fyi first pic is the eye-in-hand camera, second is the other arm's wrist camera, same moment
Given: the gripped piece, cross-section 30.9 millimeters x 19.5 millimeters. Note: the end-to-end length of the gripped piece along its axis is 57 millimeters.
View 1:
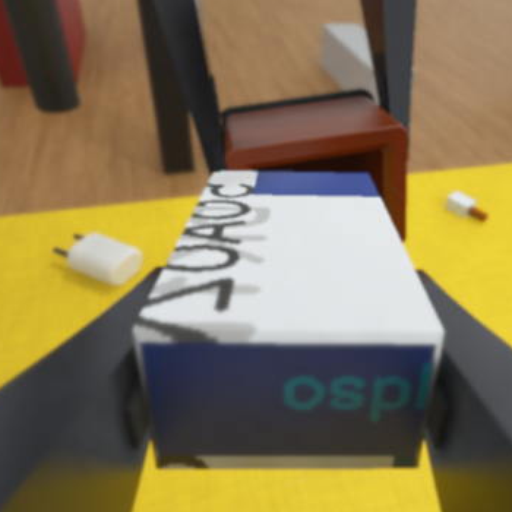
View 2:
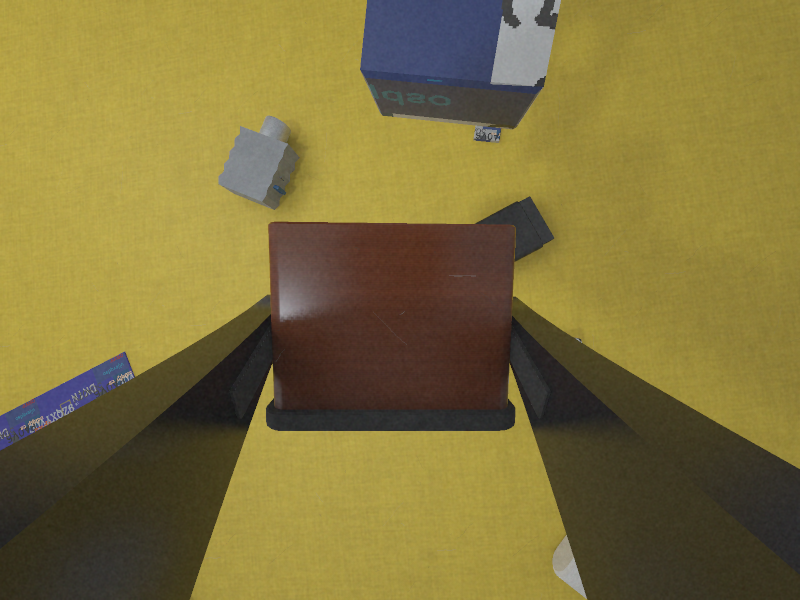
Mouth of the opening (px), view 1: (323, 202)
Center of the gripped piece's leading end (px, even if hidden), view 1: (291, 216)
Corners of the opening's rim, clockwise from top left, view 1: (252, 171), (385, 151), (386, 229), (265, 250)
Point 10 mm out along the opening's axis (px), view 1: (330, 218)
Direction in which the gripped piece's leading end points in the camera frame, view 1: [-0.02, -0.45, 0.89]
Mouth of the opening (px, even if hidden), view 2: (393, 231)
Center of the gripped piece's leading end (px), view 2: (447, 106)
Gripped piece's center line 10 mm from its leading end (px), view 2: (455, 49)
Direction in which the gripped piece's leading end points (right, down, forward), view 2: [-0.14, 0.97, 0.19]
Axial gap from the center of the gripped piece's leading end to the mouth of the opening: 0.0236 m
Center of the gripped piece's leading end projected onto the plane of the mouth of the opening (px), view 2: (444, 228)
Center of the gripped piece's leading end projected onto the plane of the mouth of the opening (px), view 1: (279, 176)
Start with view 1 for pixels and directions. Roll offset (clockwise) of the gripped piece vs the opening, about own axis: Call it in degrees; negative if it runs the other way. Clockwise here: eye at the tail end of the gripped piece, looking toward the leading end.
8
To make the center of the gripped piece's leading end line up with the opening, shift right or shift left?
Right
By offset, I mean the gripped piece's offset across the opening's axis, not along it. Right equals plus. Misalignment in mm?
-8.1 mm
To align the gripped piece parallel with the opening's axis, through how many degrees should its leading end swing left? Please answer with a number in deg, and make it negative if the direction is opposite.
6
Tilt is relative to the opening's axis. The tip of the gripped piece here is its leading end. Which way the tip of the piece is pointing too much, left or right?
It points too much to the right.
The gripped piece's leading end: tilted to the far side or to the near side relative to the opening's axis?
Far side
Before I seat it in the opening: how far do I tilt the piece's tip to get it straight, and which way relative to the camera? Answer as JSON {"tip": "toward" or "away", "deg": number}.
{"tip": "toward", "deg": 6}
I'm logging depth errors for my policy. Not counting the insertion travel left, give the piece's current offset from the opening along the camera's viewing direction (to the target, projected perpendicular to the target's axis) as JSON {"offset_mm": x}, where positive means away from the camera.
{"offset_mm": -11.2}
